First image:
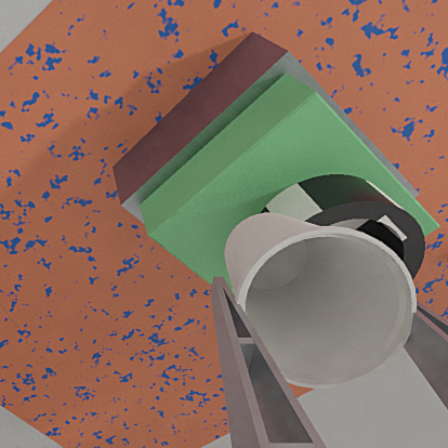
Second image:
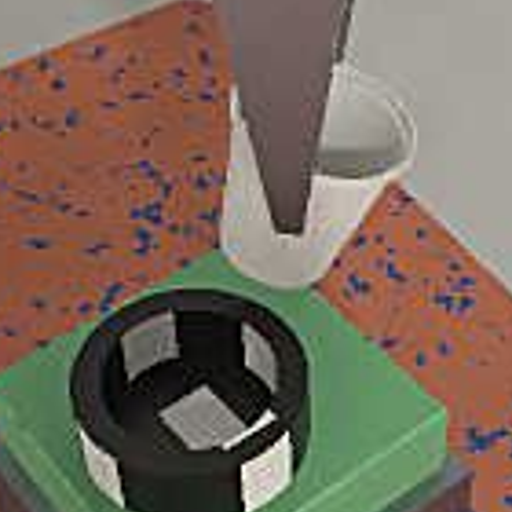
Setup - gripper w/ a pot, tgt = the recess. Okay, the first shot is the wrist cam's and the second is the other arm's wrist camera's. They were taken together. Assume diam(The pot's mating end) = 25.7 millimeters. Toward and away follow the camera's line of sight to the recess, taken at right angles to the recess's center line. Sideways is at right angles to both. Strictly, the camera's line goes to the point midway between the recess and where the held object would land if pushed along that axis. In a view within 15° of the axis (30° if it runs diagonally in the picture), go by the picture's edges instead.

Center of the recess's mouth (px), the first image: (344, 266)
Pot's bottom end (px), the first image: (266, 252)
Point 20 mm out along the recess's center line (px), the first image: (379, 307)
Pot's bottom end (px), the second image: (275, 245)
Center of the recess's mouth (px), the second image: (188, 377)
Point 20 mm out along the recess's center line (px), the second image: (181, 317)
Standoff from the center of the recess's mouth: 9.4 mm
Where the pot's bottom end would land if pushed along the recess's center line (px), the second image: (276, 274)
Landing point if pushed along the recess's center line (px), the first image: (255, 235)
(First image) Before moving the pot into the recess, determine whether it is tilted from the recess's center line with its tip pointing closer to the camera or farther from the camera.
Farther
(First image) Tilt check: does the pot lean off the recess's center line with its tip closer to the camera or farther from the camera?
Farther
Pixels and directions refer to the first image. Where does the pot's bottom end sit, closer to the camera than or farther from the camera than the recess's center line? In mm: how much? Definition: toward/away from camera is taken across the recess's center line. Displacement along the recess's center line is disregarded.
Closer, 31.2 mm
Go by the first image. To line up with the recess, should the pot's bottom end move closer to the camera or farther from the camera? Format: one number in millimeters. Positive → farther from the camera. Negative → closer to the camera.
31.2
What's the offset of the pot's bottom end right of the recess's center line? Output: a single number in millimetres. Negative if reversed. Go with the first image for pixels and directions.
-16.9
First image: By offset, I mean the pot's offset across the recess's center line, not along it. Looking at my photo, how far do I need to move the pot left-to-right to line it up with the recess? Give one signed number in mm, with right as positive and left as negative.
+16.9 mm
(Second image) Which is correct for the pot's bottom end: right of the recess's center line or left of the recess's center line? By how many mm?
Right, 21.2 mm
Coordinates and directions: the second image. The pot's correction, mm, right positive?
-21.2 mm
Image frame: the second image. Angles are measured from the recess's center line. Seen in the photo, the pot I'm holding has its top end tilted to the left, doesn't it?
No
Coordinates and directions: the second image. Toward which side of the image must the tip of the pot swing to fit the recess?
Right
